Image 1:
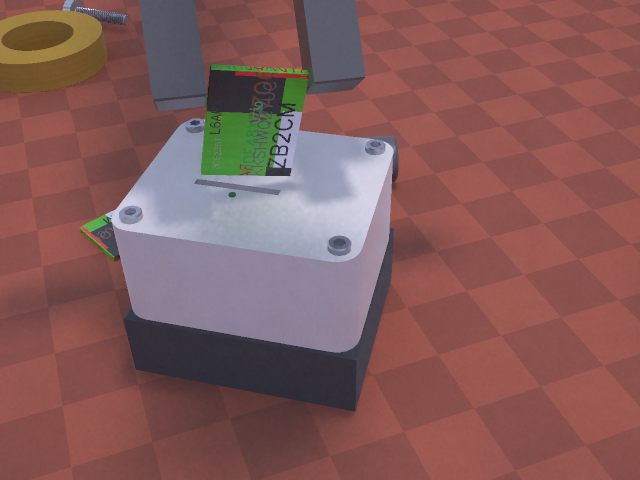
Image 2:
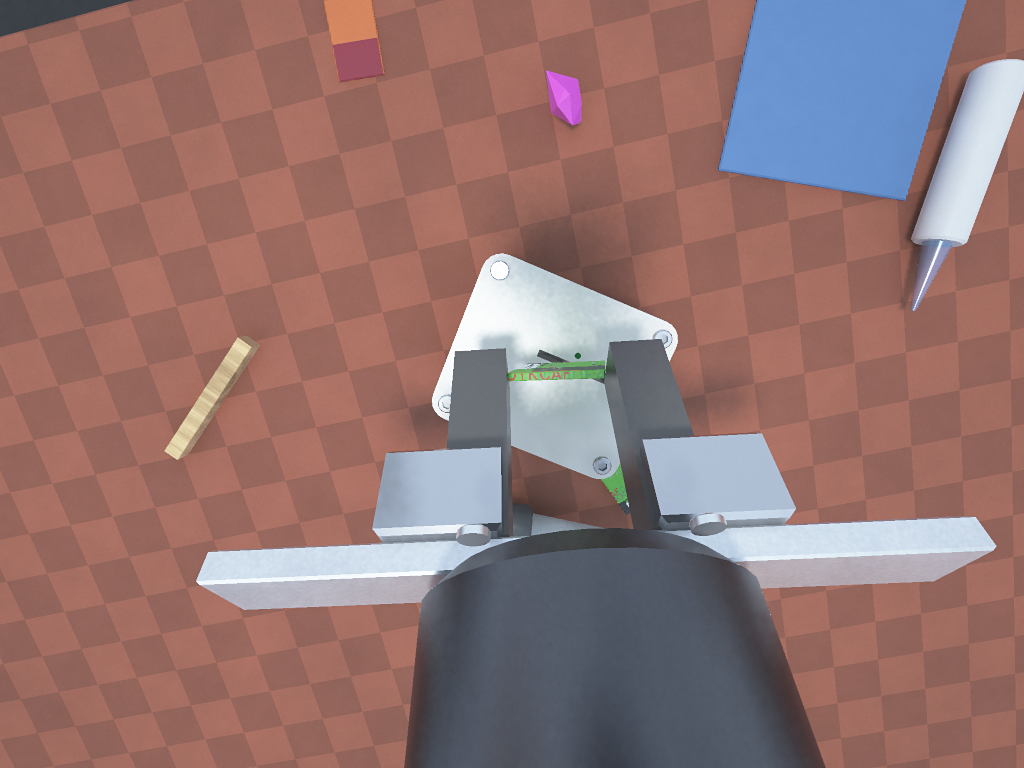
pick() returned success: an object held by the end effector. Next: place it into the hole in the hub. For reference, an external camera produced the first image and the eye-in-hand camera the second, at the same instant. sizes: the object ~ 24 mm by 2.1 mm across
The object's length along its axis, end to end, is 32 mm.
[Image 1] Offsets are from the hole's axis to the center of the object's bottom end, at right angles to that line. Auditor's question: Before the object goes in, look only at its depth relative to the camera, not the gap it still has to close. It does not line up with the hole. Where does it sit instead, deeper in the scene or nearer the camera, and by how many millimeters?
Nearer the camera, 1.3 mm
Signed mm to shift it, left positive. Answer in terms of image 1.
2.7 mm
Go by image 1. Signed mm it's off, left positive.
-2.7 mm
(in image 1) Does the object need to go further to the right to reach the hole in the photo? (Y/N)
N
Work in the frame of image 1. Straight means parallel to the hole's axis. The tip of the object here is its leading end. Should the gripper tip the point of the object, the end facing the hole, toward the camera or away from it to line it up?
Toward the camera
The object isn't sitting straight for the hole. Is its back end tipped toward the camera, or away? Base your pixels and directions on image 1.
Toward
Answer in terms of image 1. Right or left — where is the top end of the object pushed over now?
It is pushed over to the right.
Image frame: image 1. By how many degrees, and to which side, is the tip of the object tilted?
10.6° to the left
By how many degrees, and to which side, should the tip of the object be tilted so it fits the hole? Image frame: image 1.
10.6° to the right
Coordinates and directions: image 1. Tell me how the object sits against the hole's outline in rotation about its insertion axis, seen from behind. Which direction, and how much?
Counterclockwise, 26.0 degrees
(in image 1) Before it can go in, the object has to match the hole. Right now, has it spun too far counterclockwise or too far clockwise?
counterclockwise
